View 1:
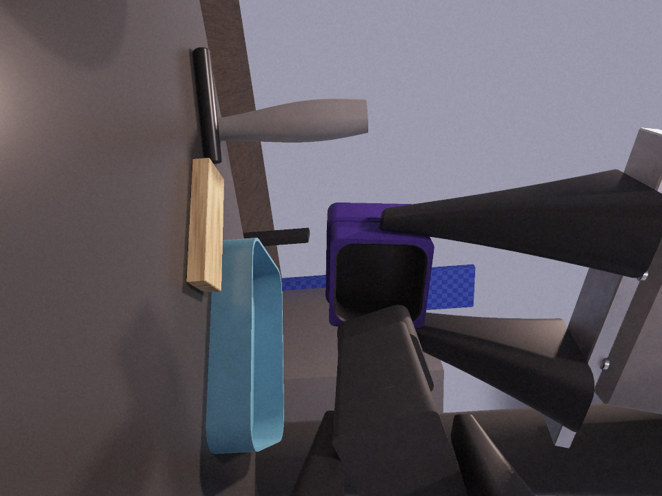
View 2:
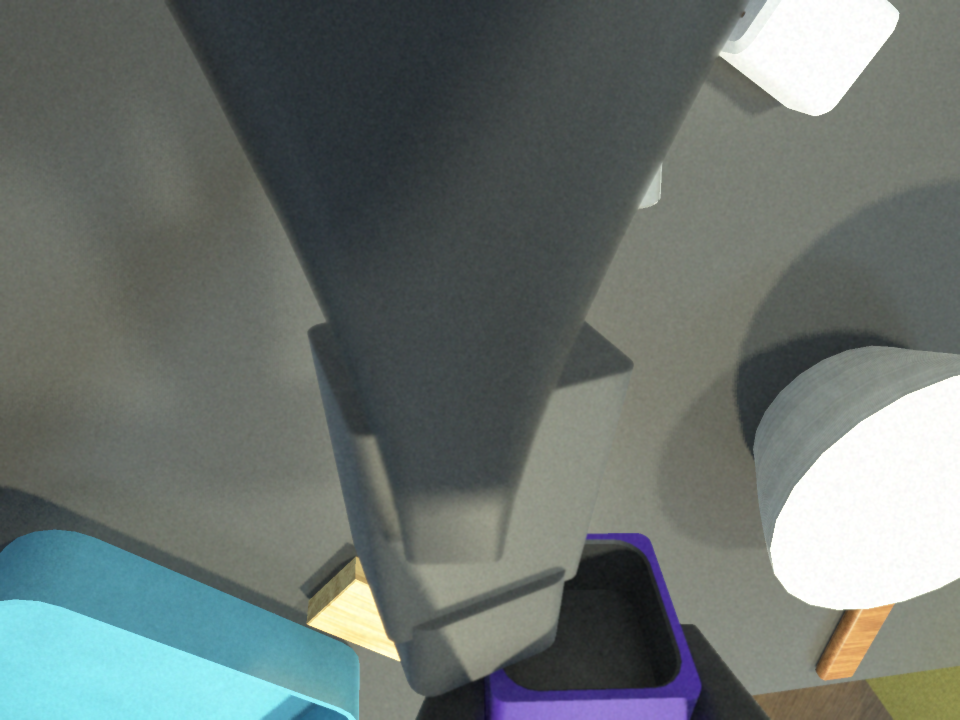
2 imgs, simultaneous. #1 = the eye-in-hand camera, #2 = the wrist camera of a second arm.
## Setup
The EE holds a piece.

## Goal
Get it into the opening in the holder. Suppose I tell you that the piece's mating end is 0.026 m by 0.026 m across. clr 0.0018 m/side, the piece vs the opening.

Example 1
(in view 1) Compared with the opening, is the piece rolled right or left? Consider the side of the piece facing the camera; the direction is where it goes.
left
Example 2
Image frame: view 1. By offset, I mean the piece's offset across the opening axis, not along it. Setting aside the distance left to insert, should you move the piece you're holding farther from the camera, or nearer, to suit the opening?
Nearer
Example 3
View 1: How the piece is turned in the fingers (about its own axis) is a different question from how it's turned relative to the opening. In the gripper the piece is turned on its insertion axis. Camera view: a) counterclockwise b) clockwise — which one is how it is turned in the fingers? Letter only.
a
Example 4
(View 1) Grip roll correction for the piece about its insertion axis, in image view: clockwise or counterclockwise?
clockwise
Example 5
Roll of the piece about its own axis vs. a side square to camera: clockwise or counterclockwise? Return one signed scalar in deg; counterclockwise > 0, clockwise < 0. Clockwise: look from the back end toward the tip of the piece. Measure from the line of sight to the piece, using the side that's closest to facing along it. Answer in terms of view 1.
10
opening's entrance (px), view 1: (379, 285)
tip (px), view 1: (380, 340)
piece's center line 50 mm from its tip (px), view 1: (402, 460)
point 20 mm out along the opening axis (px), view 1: (385, 318)
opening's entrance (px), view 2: (580, 606)
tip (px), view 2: (461, 610)
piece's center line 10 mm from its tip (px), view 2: (462, 573)
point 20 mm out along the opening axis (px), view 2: (593, 528)
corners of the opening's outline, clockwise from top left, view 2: (493, 543), (639, 541), (687, 683), (504, 688)
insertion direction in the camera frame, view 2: [-0.03, 0.85, 0.53]
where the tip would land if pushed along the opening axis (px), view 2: (461, 616)
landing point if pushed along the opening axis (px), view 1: (380, 337)
